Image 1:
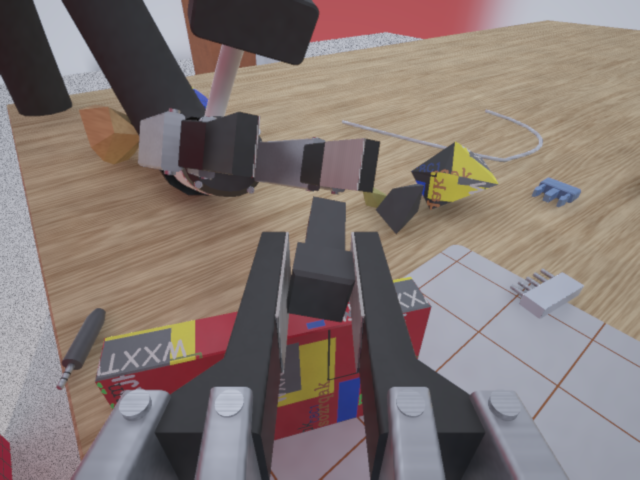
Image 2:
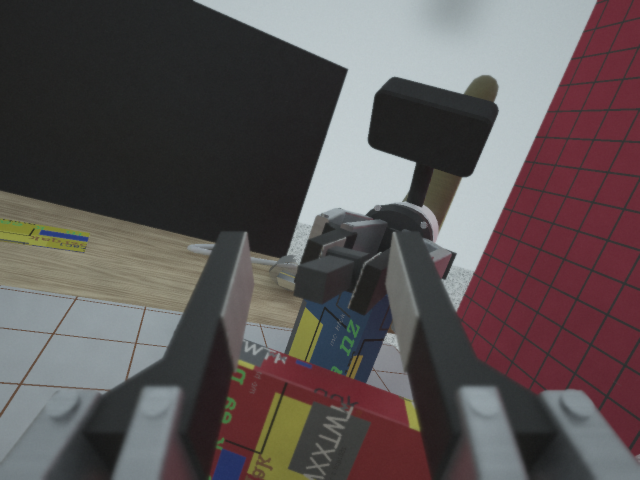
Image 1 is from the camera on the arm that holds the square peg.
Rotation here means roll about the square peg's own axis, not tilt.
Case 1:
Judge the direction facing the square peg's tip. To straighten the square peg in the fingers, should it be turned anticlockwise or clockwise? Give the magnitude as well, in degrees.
Clockwise, 10 degrees

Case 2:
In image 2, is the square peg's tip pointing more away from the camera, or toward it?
Toward

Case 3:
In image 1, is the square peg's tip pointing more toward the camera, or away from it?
Away
